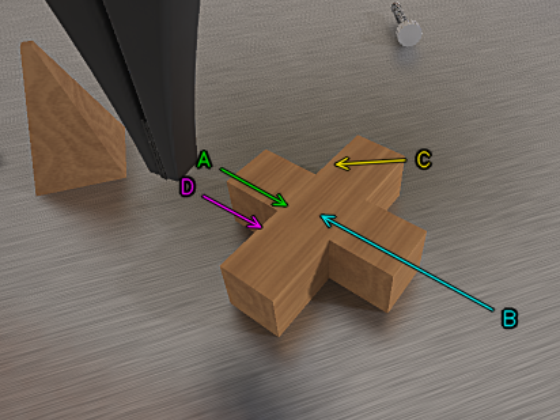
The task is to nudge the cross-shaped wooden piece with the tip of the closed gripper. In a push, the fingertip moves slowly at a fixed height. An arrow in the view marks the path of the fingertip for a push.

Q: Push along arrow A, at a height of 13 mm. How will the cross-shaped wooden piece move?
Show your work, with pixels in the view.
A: The push goes from (221, 169) to (285, 204).
In the view, it goes mostly right.
The center of mass is at (322, 225).
The push's line passes through the center of mass.
Pushing right, through the center of mass, slides it with almost no turn.
Answer: It slides along with almost no turn.
